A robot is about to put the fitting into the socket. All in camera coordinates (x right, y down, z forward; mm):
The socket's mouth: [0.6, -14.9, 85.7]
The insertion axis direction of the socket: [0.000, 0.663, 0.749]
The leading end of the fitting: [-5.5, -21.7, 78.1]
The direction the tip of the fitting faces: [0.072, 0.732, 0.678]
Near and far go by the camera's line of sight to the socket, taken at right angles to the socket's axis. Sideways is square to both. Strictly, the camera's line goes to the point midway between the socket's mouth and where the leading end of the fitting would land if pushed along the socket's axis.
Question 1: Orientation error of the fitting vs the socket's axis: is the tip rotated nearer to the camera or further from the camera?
nearer
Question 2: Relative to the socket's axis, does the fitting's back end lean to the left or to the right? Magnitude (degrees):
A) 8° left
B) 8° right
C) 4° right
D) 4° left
D
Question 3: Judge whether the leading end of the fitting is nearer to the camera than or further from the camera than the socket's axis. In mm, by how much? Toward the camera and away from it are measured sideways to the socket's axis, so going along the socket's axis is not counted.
0 mm
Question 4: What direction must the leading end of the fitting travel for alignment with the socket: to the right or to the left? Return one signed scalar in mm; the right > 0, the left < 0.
6
